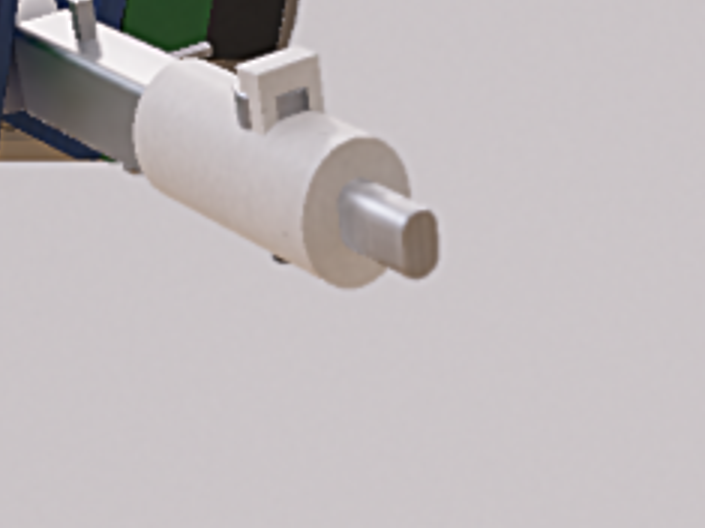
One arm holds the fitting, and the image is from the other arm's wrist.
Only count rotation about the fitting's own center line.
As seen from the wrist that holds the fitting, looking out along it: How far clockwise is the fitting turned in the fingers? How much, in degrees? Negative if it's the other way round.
19.5
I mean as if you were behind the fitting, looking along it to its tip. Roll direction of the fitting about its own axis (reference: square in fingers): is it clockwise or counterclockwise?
clockwise
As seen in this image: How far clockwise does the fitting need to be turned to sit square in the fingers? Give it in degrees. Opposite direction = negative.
19.5
